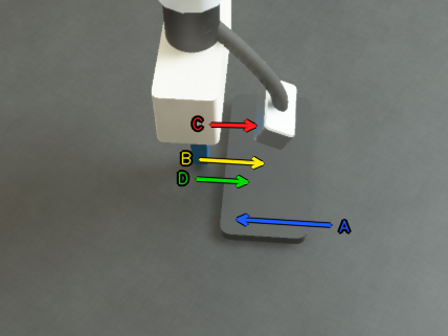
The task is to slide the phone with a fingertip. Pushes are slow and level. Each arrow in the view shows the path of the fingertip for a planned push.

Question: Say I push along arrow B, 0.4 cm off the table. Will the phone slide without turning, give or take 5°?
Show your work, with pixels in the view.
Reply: The push goes from (200, 159) to (261, 163).
In the view, it goes mostly right.
The center of mass is at (267, 164).
The push's line passes through the center of mass.
Pushing right, through the center of mass, slides it with almost no turn.
Answer: Yes
